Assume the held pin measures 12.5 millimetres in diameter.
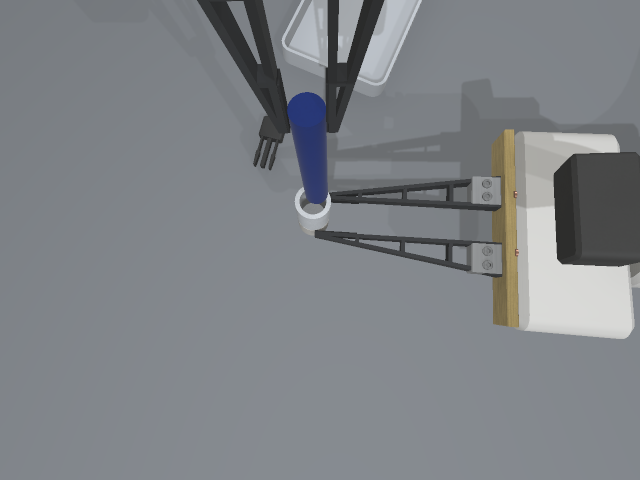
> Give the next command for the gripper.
Tilt the held pin's back end 2 degrees right, pivoting on its tip. Shift the held pin 2.1 mm left and 4.0 mm towards the camera. Then slide it straight in.
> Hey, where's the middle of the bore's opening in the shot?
(312,201)
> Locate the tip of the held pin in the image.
(316,193)
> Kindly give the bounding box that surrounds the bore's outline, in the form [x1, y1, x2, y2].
[299, 188, 326, 214]
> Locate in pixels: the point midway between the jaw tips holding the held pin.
(308,126)
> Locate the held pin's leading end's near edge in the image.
(316,204)
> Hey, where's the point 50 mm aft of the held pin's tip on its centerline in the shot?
(311,152)
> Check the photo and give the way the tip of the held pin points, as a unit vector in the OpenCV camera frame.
[0.02, 0.21, 0.98]
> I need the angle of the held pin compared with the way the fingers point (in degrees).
0 degrees
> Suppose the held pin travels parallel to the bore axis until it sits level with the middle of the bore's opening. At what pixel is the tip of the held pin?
(316,194)
